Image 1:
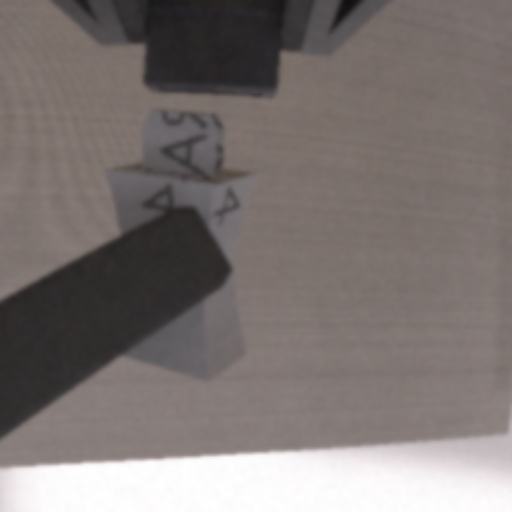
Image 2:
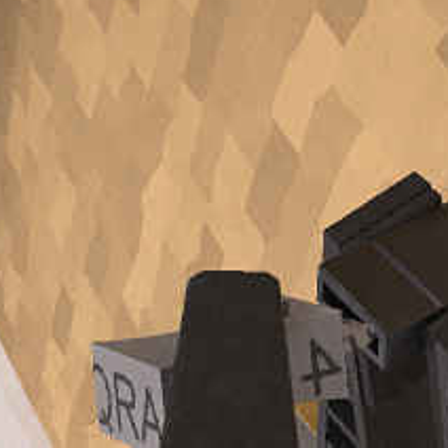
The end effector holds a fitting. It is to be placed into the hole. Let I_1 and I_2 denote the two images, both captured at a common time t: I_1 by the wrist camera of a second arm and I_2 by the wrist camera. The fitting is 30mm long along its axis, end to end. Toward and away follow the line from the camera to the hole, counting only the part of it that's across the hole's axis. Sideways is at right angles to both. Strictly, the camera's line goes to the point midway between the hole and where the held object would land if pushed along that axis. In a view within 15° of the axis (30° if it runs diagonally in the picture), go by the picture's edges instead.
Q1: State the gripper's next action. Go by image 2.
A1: Swing the fitting's tail end 7 deg toward the bottom of the picture and 8 deg further from the camera, pivoting on its tip. Turn it 28 deg clockwise, as seen from its tail end. Shift the fitting 0.0009 m toward the top of the picture and 0.0039 m further from the camera. Then slide it straight in.

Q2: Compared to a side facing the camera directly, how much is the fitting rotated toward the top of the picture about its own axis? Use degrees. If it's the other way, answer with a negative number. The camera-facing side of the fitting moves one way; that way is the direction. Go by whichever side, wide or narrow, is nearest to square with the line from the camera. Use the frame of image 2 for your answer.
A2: -20

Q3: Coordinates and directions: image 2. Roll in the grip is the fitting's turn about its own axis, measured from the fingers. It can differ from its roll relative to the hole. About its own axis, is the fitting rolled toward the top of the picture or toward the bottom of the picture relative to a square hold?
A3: Up
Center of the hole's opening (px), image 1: (210, 92)
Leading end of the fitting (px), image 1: (183, 111)
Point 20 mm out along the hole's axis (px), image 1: (200, 269)
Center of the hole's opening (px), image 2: (349, 318)
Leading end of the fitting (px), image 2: (352, 325)
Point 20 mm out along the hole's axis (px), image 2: (209, 390)
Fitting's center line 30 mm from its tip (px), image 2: (129, 400)
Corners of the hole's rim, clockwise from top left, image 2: (322, 280), (379, 338), (377, 357), (321, 299)
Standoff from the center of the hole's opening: 0.0021 m
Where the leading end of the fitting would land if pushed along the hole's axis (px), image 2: (366, 318)
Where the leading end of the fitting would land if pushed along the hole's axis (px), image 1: (184, 93)
